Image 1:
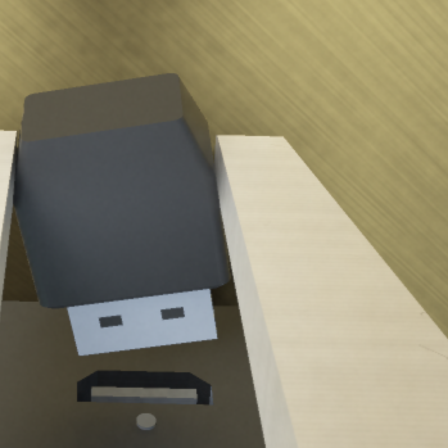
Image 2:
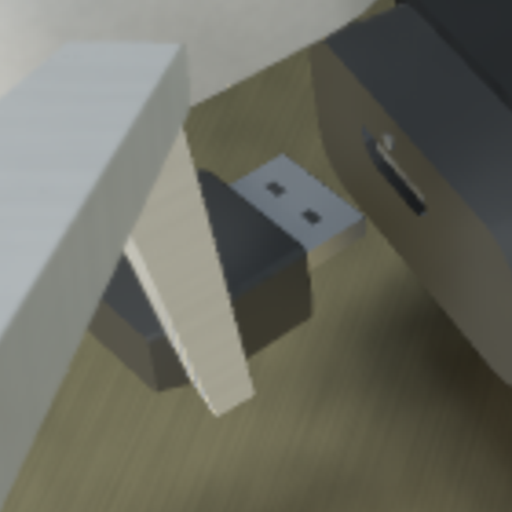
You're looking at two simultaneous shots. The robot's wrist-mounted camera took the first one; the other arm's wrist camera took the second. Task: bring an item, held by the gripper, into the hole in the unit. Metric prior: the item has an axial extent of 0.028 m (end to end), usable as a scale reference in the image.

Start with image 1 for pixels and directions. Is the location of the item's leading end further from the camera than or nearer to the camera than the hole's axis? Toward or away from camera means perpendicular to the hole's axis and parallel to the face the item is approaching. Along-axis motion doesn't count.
nearer
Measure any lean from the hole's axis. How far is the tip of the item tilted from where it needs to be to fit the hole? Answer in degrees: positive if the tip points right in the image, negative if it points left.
+11°
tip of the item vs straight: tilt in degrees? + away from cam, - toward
+2°
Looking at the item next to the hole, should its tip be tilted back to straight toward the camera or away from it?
Its tip should be tilted back toward the camera.
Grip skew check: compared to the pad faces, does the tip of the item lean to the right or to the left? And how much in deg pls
11° right
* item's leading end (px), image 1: [147, 333]
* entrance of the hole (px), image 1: [144, 386]
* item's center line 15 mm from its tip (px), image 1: [123, 217]
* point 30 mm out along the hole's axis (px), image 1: [159, 150]
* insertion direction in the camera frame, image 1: [-0.01, 0.85, 0.52]
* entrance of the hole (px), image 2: [394, 175]
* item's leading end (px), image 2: [326, 198]
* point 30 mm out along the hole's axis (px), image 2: [142, 286]
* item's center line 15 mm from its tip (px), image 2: [214, 267]
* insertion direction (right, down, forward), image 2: [0.82, -0.36, 0.44]
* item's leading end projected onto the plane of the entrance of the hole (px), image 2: [393, 169]
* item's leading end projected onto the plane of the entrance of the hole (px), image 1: [143, 393]
